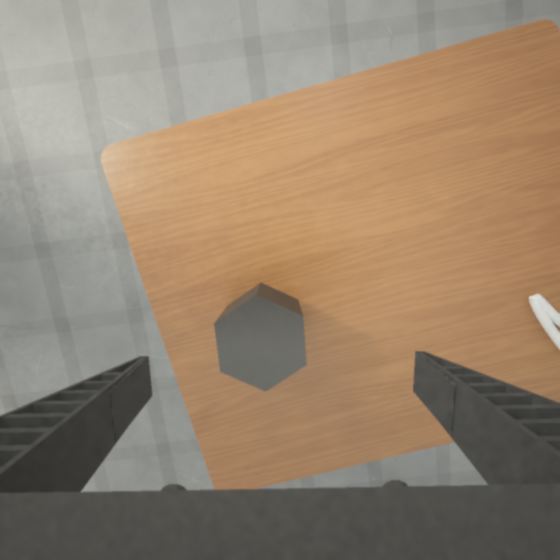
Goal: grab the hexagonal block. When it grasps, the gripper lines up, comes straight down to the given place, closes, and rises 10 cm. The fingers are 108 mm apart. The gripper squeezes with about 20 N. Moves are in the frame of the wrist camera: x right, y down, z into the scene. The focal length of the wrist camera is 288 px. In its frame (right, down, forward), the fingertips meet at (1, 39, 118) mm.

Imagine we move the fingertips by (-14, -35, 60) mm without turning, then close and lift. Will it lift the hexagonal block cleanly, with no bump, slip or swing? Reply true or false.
false

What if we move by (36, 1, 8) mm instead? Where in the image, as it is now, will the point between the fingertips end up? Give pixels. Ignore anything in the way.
(364, 368)

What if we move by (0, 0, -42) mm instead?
(283, 425)

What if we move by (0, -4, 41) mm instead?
(281, 341)

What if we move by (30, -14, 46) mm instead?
(335, 323)

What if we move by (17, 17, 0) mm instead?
(324, 416)

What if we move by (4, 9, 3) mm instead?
(292, 392)

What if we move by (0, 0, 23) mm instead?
(281, 358)
